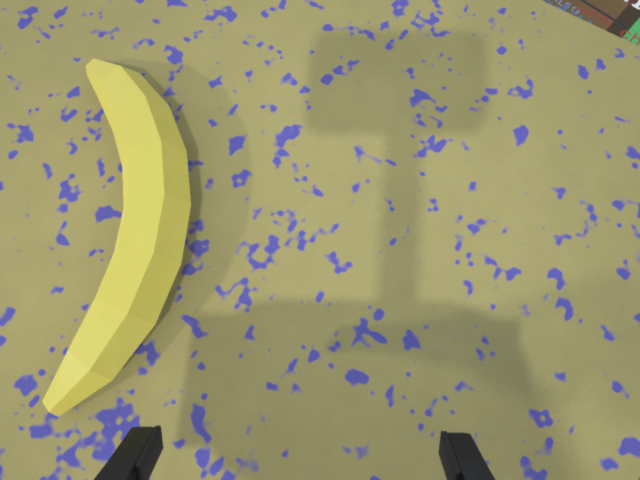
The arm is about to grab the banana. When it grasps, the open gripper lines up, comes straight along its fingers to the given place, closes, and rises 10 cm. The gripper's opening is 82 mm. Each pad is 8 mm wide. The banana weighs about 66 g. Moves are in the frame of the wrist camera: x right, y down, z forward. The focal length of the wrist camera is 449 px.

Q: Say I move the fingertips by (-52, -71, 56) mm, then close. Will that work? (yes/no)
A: yes

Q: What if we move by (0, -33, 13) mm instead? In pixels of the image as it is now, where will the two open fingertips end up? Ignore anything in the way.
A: (176, 318) and (429, 323)

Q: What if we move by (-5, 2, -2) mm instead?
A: (143, 445) and (423, 450)

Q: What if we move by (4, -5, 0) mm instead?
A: (177, 418) and (454, 423)
